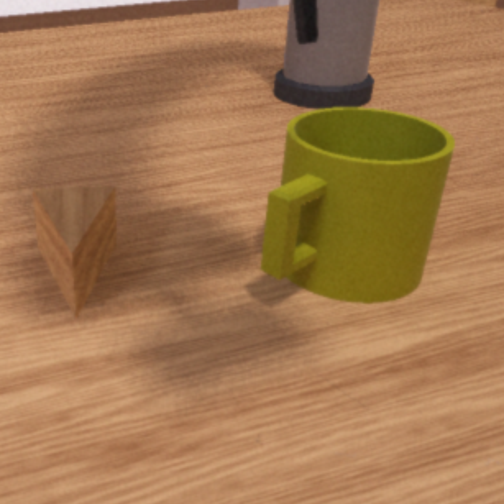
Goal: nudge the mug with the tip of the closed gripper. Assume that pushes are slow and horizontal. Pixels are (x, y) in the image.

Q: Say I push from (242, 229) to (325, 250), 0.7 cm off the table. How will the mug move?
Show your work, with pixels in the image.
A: In the image, it goes mostly right.
The center of mass is at (347, 214). Projected to the push's height, it's at (340, 254).
The push's line passes through the center of mass.
Pushing right, through the center of mass, slides it with almost no turn.
Answer: It slides along with almost no turn.
